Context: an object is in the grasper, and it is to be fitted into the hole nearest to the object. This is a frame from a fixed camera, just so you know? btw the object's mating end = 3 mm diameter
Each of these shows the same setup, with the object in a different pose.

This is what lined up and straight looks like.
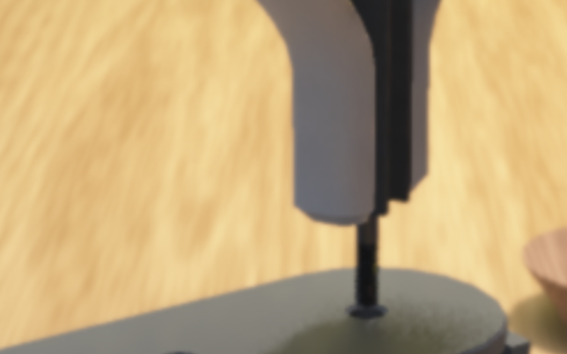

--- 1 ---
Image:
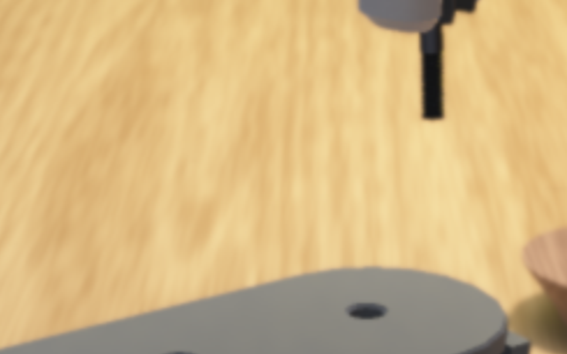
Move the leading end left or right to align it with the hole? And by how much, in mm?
left, 7.7 mm
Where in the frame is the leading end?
x=433, y=118
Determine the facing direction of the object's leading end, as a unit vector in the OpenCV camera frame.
[0.02, 0.99, 0.17]
